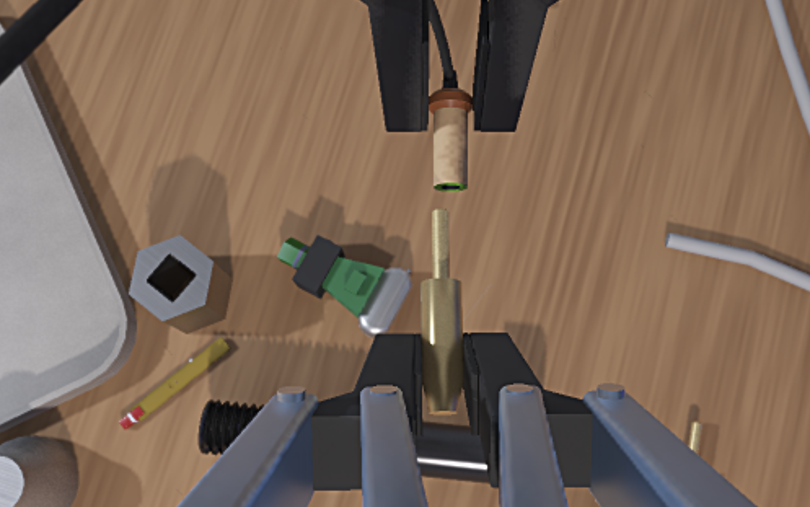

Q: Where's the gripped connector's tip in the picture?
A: (440, 210)
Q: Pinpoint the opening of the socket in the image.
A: (450, 187)
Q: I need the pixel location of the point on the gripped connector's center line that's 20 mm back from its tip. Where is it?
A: (441, 291)
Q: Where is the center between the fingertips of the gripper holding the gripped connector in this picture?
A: (442, 359)
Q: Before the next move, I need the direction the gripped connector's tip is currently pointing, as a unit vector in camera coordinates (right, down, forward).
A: [-0.01, -0.96, 0.29]
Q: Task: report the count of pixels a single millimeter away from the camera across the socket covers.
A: 1.1
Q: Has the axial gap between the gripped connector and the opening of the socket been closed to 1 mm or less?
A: No
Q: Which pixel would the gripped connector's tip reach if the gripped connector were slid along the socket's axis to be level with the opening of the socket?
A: (440, 178)
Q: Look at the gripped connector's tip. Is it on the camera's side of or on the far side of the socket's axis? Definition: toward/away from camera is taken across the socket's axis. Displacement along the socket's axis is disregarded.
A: Camera's side
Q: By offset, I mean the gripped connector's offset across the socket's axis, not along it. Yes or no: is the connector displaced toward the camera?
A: Yes
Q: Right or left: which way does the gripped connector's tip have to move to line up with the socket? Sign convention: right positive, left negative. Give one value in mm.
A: 3
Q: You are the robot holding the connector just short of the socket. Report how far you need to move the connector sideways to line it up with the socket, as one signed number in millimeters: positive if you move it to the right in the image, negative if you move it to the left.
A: +3 mm
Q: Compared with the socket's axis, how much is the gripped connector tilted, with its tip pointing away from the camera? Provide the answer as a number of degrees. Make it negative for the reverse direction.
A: 7.0
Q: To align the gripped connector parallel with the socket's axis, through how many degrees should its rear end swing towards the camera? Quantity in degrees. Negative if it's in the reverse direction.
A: -7.0
